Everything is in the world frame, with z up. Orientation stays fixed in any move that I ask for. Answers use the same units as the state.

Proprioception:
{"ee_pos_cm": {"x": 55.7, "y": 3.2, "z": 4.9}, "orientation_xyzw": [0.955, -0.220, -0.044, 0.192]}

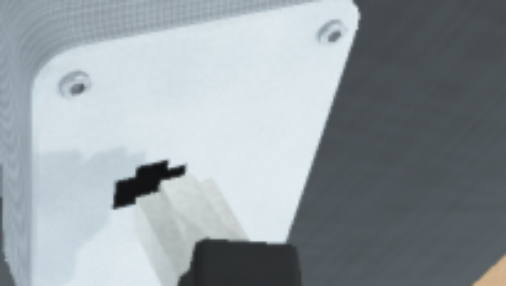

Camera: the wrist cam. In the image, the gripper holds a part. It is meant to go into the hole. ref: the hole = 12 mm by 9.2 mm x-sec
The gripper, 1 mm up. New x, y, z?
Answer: {"x": 55.7, "y": 3.2, "z": 5.0}
